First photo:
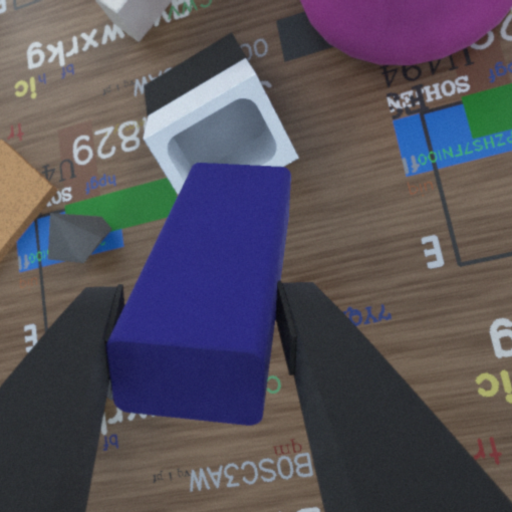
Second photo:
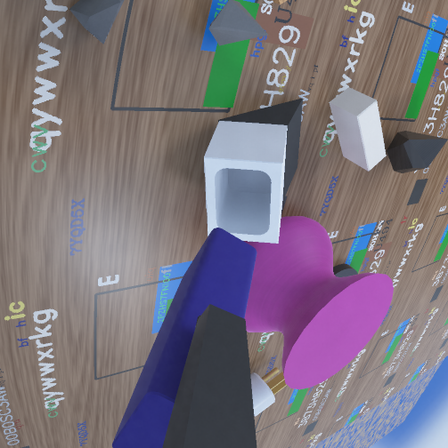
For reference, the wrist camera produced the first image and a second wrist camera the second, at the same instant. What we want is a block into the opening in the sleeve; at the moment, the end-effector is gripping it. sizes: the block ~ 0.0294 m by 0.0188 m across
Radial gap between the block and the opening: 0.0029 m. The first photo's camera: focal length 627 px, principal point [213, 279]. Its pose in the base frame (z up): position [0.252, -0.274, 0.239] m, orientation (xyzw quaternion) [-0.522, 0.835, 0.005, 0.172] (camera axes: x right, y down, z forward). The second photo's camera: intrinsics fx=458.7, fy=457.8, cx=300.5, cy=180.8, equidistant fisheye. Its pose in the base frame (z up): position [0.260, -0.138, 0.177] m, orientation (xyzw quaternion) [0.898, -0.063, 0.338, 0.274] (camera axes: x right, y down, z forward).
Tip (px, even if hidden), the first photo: [240, 193]
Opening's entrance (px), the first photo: [222, 148]
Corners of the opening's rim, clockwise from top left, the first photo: [160, 143], [249, 91], [282, 153], [196, 201]
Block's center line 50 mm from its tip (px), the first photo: [213, 286]
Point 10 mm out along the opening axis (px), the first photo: [223, 156]
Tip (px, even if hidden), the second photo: [218, 266]
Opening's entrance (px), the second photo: [242, 203]
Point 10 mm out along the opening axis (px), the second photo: [239, 216]
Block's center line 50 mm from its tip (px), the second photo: [191, 351]
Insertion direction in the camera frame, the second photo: [0.02, -0.53, 0.85]
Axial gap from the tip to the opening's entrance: 4.0 cm
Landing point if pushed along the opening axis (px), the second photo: [233, 205]
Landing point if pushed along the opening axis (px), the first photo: [231, 156]
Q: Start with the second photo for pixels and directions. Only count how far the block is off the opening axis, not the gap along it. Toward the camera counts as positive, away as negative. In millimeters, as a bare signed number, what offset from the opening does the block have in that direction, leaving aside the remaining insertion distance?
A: -2
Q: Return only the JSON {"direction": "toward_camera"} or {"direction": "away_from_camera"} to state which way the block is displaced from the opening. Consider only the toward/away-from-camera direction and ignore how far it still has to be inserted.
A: {"direction": "away_from_camera"}
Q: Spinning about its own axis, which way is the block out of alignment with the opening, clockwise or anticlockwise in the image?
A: It's out clockwise.
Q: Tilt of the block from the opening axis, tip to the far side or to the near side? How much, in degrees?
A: Far side, 13°
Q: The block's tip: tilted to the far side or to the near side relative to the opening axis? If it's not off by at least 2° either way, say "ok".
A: Far side
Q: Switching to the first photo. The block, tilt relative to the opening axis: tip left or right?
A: Right
